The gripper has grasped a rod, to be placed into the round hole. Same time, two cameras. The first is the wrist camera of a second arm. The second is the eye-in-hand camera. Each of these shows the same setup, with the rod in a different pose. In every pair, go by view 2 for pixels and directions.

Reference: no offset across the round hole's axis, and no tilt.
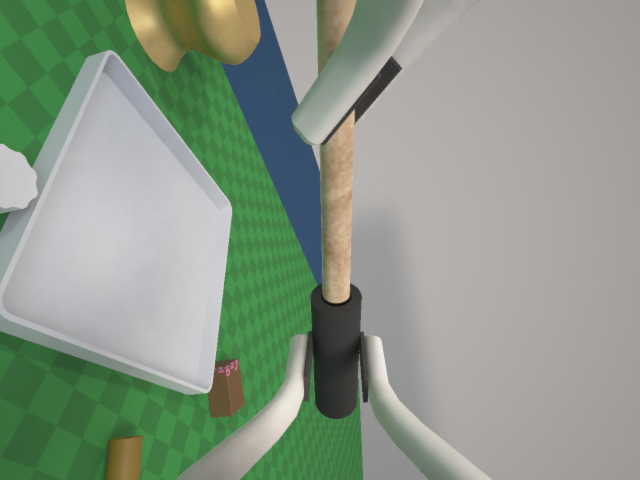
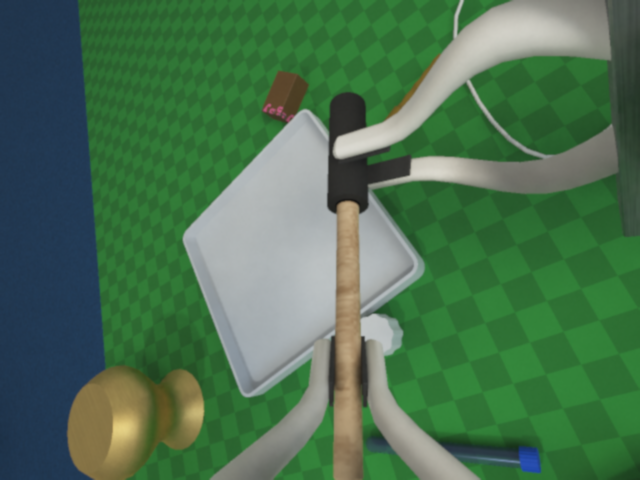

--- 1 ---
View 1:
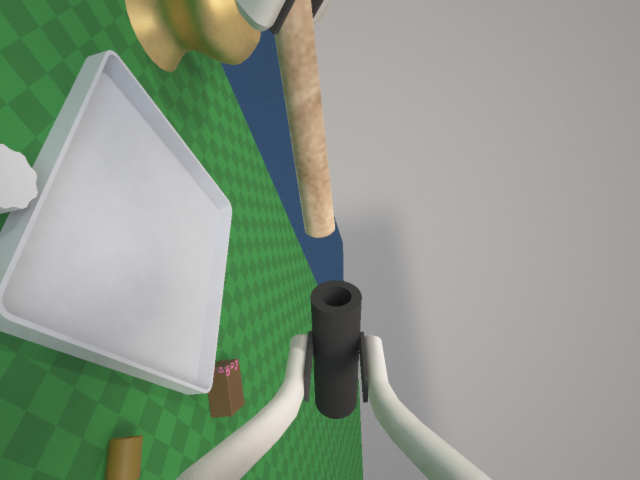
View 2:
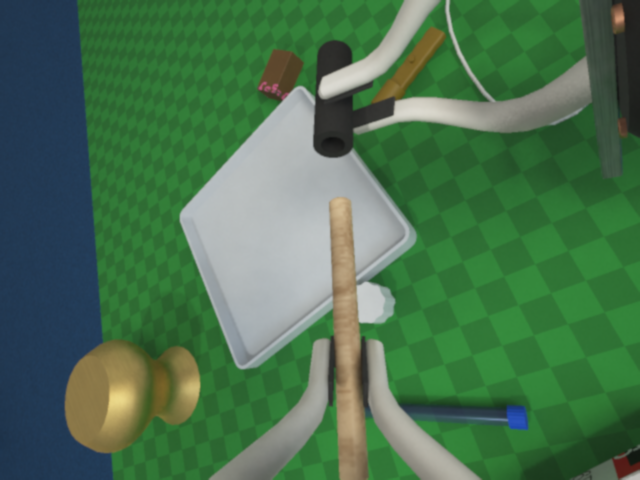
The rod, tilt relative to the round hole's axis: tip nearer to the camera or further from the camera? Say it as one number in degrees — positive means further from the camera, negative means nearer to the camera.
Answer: -4

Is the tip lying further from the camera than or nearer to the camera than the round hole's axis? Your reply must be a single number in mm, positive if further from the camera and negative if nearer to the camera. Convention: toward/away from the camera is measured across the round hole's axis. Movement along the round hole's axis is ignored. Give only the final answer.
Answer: +3
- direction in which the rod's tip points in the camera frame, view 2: [-0.03, -0.92, 0.38]
